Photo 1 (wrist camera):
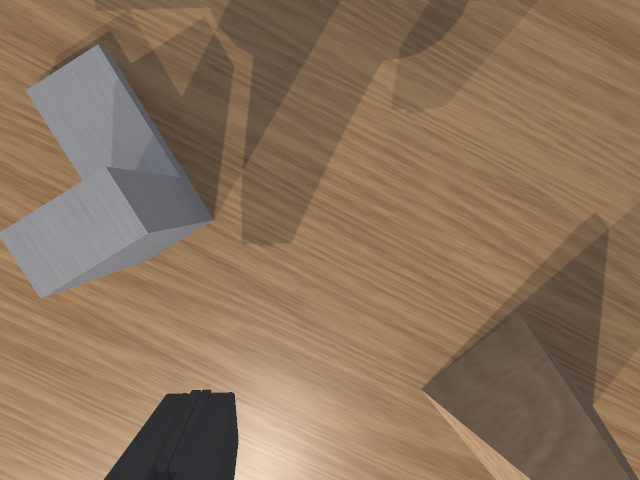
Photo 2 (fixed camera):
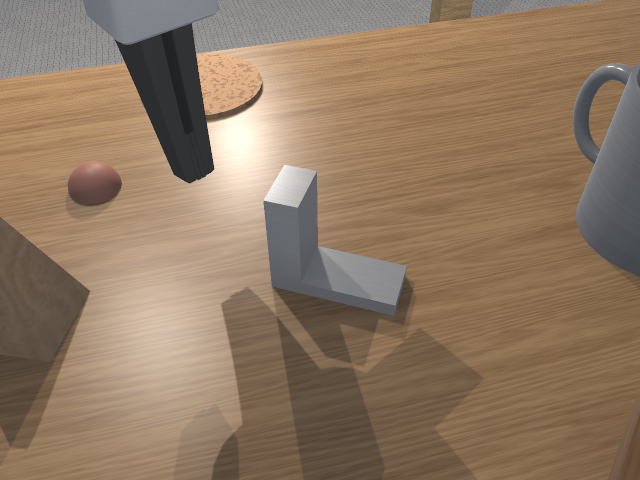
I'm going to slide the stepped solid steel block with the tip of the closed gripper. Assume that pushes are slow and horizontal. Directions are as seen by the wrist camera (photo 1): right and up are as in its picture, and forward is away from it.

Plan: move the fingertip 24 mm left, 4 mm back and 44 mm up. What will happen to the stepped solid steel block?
It slides along with almost no turn.

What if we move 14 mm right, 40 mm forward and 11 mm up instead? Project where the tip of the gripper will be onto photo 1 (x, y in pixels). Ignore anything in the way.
[274, 339]

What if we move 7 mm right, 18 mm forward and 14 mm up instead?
[241, 346]
